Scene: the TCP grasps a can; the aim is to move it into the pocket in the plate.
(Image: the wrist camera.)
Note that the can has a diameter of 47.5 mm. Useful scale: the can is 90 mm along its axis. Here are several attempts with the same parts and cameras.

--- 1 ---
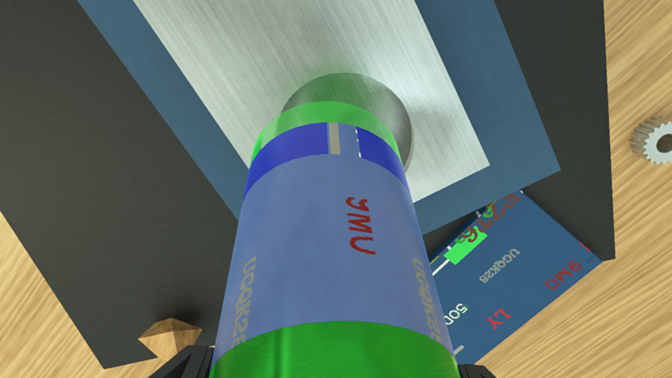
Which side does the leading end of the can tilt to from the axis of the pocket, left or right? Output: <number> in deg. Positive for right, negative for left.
-6
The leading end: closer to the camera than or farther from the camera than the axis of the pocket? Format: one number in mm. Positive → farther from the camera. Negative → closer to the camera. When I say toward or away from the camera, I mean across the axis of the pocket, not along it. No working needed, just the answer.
-3

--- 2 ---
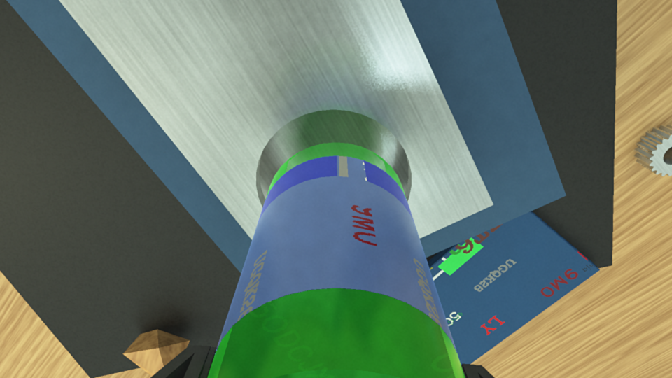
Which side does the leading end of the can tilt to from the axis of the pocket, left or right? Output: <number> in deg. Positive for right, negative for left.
0
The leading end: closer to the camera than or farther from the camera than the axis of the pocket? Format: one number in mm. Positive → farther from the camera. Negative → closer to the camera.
3

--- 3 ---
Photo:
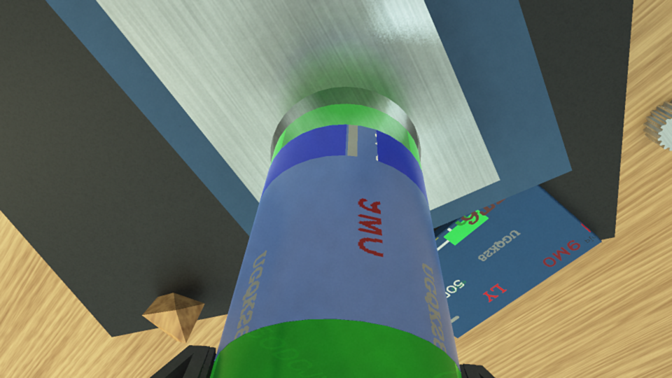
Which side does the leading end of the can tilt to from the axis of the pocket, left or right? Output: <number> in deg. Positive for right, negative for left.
2
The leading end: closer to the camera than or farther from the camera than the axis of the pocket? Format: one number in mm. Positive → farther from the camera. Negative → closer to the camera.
-8

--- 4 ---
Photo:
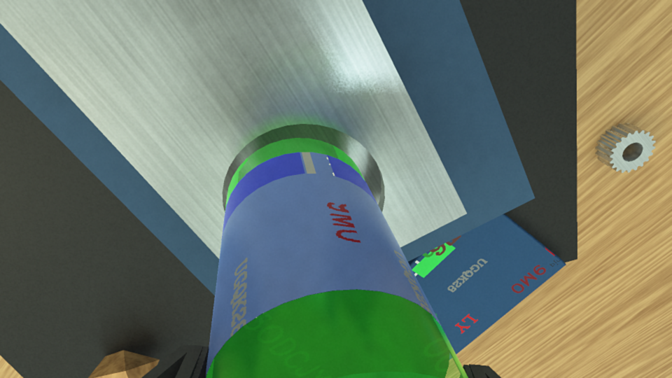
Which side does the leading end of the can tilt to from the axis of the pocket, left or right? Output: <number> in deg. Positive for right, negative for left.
-5
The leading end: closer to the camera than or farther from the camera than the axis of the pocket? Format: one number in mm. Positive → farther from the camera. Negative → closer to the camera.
-2

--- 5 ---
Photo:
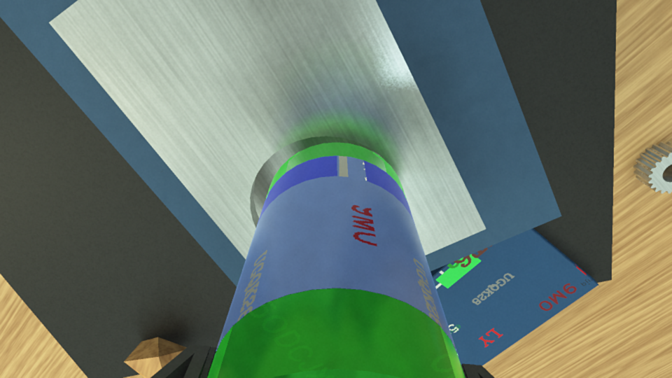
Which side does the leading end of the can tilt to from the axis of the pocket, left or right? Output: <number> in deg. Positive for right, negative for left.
-1
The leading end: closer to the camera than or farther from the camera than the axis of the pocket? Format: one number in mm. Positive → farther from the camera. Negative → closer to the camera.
-6

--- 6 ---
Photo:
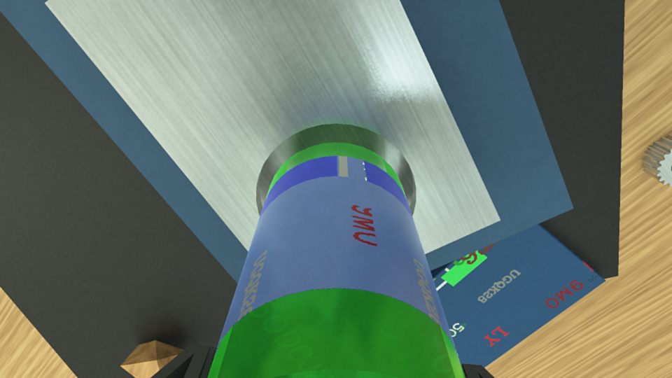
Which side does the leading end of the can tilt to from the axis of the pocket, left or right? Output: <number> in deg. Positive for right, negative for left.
0
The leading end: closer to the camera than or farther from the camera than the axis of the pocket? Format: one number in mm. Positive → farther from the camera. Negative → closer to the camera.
0
